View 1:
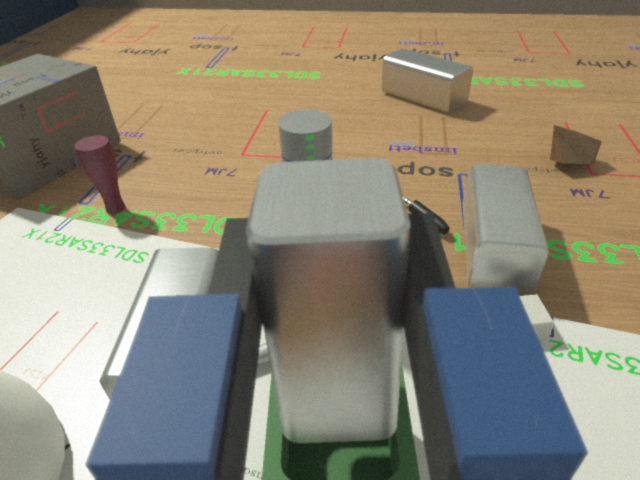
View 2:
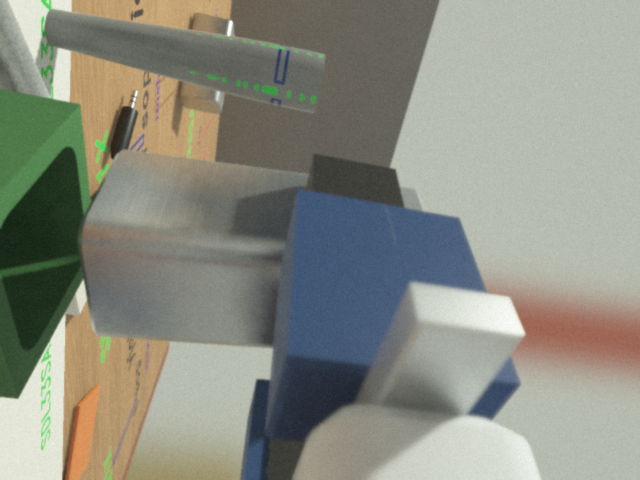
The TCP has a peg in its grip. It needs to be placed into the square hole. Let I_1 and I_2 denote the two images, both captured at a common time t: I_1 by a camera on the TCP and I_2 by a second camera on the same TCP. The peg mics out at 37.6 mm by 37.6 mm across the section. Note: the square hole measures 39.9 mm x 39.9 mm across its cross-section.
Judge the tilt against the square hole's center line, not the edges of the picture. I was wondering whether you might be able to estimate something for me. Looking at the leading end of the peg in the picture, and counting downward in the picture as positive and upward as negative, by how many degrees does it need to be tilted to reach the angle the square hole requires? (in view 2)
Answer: -3°
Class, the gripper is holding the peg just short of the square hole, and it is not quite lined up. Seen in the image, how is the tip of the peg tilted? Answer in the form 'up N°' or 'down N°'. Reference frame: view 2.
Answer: down 3°
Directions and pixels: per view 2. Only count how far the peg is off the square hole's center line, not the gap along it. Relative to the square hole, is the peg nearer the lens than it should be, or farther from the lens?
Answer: Farther
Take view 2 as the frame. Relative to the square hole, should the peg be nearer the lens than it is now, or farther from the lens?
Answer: Nearer
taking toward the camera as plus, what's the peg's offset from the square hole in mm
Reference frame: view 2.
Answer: -3.8 mm
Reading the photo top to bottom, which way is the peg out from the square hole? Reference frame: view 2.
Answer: Toward the top
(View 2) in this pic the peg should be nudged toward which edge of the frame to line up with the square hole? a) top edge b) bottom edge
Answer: b
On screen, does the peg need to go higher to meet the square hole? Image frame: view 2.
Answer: No
